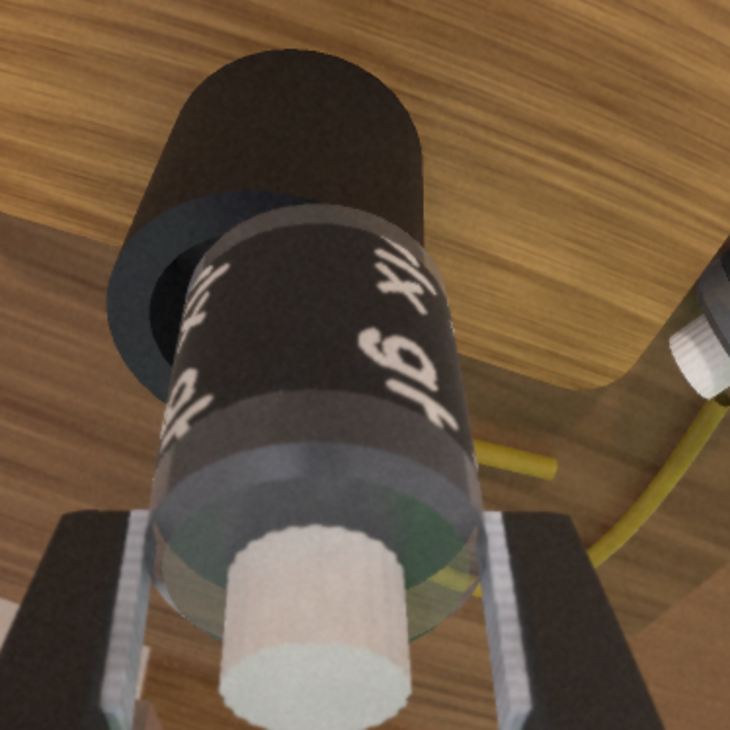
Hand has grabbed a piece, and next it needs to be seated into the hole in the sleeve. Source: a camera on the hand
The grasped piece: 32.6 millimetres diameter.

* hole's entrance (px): [263, 328]
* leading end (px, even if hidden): [316, 308]
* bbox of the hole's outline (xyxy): [149, 231, 380, 411]
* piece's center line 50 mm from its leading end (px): [315, 652]
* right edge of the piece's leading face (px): [427, 321]
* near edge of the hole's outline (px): [276, 233]
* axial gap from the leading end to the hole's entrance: 11.2 mm
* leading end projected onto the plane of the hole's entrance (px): [323, 256]
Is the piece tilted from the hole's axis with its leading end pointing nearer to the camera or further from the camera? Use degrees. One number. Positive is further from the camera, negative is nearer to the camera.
3
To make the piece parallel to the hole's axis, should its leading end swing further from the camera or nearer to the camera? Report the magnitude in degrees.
nearer, 3°
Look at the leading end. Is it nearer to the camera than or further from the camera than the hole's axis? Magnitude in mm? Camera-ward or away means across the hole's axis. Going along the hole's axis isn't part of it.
nearer, 14.4 mm
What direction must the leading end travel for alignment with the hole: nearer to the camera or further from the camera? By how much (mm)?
further, 14.4 mm
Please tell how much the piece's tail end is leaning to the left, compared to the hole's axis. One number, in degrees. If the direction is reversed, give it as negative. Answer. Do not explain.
-4
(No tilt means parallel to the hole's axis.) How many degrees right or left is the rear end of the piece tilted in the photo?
4° right.
